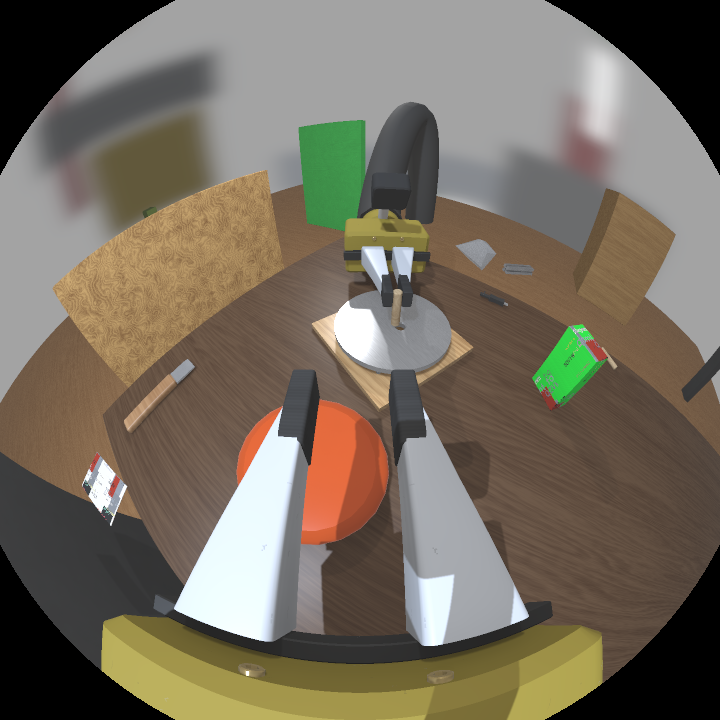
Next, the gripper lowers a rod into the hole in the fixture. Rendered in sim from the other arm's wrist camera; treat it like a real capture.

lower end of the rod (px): (395, 324)
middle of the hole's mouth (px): (400, 326)
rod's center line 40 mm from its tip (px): (397, 293)
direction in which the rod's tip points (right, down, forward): [0.03, 0.64, 0.77]
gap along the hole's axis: 2.7 mm
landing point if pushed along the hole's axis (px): (394, 325)
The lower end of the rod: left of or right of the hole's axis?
left
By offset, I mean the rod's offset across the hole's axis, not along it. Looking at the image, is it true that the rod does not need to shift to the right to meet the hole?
No
